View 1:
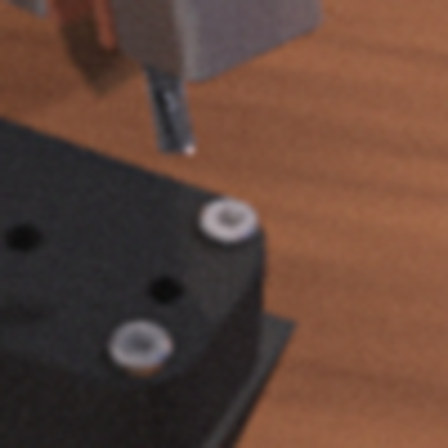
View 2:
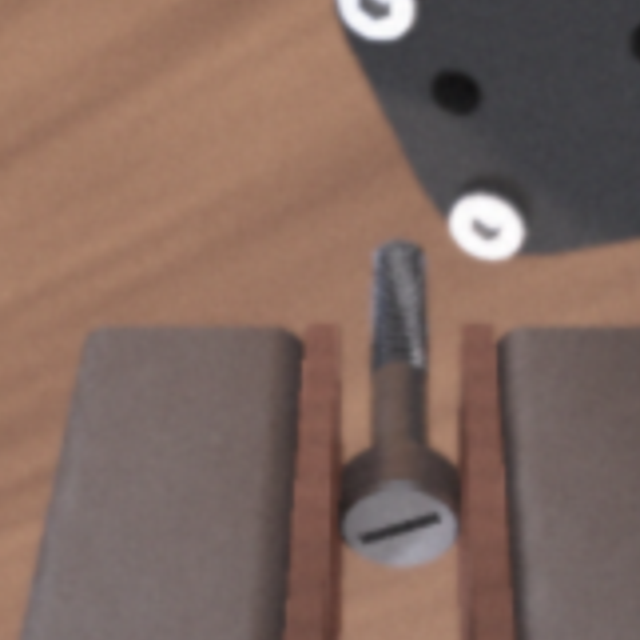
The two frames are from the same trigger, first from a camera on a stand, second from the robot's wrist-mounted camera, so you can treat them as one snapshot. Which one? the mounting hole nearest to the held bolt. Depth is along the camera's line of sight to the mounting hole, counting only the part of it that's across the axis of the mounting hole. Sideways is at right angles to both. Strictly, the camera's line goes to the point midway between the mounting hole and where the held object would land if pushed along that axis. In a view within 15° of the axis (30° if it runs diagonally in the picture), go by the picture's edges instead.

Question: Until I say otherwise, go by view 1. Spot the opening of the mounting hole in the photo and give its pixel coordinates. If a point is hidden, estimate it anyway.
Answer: (165, 290)
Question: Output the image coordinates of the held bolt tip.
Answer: (176, 147)
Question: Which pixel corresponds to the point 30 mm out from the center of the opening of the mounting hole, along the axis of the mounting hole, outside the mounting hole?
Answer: (174, 80)
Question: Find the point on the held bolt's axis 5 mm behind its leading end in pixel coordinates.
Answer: (168, 105)
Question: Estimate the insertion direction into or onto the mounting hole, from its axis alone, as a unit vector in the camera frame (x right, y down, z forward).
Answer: [-0.12, 0.76, 0.64]
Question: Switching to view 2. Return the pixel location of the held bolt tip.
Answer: (399, 258)
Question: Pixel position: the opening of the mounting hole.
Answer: (456, 92)
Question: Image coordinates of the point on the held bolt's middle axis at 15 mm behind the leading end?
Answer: (399, 406)
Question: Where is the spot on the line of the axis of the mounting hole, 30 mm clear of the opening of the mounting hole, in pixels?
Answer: (324, 335)
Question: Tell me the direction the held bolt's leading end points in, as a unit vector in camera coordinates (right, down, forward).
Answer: [0.00, -0.63, 0.78]
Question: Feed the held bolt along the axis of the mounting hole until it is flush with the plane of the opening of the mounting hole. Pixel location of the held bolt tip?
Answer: (473, 115)
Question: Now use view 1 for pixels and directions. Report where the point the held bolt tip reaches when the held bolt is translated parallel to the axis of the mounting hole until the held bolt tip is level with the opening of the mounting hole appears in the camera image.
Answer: (170, 274)
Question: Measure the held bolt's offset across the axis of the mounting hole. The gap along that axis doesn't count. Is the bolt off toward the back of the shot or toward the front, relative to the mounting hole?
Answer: Toward the back
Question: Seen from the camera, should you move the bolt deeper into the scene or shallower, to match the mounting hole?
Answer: Shallower
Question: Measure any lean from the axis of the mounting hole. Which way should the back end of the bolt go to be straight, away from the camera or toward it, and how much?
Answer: Toward the camera, 14 degrees.
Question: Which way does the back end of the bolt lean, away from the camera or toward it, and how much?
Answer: Away from the camera, 14 degrees.
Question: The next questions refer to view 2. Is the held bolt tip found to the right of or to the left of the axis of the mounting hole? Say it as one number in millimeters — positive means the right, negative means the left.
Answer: 2.1
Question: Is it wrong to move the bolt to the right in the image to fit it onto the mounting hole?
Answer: Yes
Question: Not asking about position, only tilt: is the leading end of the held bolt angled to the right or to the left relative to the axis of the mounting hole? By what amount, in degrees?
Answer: 17° left
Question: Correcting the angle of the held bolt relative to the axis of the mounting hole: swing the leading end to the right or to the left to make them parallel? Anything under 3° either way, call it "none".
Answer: Right
